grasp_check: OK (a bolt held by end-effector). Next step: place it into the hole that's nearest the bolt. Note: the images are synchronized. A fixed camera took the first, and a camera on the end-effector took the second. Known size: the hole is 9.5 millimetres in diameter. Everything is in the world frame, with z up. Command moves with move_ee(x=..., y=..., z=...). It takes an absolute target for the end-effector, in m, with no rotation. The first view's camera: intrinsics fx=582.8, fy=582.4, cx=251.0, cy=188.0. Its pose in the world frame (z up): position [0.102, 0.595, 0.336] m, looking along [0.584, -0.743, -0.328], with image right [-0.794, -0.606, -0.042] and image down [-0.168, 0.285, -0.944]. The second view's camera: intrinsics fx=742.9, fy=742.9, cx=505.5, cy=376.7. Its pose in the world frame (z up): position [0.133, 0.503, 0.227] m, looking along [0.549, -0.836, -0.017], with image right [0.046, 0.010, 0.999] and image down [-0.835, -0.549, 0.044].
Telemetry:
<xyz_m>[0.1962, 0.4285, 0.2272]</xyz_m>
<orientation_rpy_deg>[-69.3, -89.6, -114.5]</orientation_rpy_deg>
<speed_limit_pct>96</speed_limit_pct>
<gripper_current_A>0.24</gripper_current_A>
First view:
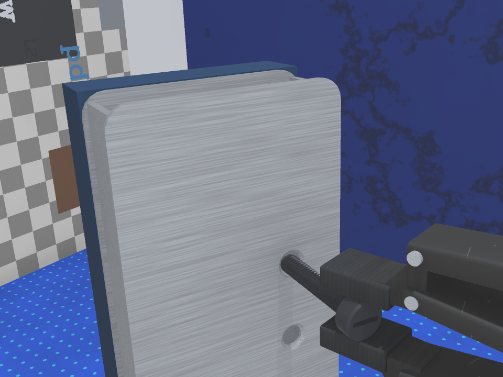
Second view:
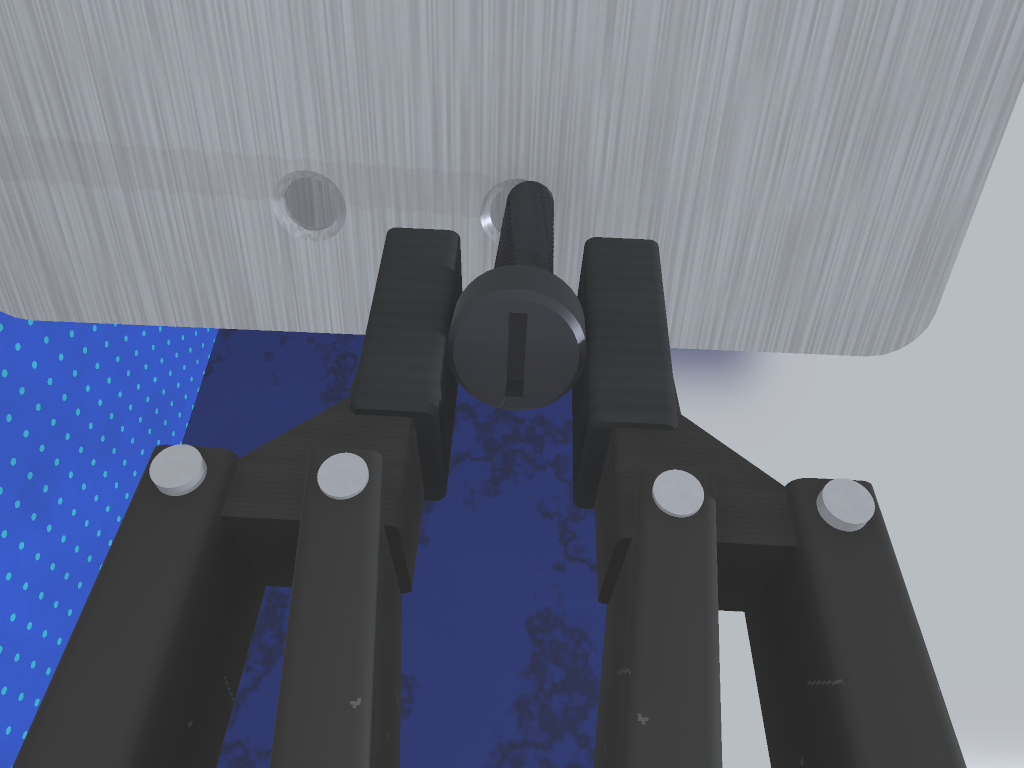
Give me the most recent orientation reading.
[-69.3, -89.6, -114.5]
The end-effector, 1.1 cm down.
move_ee(x=0.1962, y=0.4285, z=0.2162)
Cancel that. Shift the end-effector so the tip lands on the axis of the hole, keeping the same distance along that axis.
move_ee(x=0.1950, y=0.4259, z=0.2251)
